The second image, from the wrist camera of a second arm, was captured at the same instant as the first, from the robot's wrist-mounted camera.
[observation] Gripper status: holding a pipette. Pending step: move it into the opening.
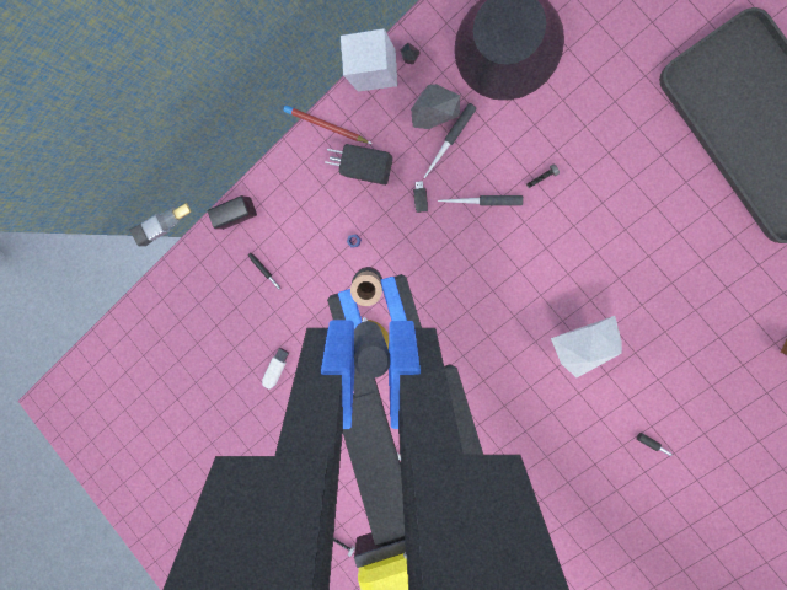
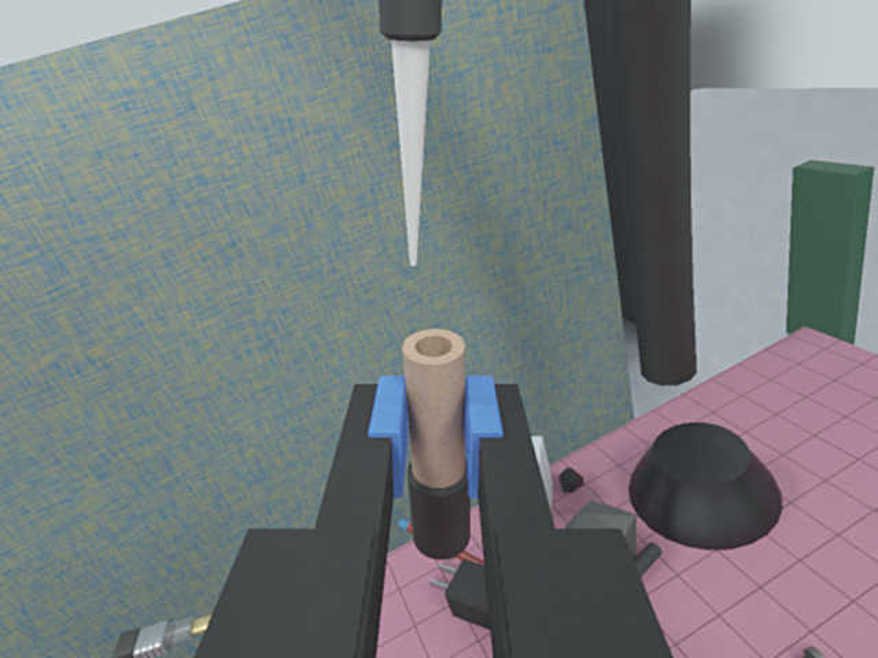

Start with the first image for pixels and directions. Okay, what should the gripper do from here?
Swing the pipette's tail end 3 degrees left, pivoting on its tip. Shift the pipette 9.9 mm up in the image. Then push it straight in.
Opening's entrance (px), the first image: (366, 290)
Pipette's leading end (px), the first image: (364, 318)
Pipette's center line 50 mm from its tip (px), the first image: (368, 339)
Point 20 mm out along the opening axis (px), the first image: (365, 294)
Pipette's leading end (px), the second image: (413, 264)
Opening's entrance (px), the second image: (433, 346)
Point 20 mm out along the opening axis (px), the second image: (430, 272)
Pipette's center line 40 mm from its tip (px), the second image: (410, 45)
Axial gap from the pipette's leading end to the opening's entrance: 26.9 mm
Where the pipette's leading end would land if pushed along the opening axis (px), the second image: (419, 369)
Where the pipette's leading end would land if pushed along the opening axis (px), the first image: (365, 311)
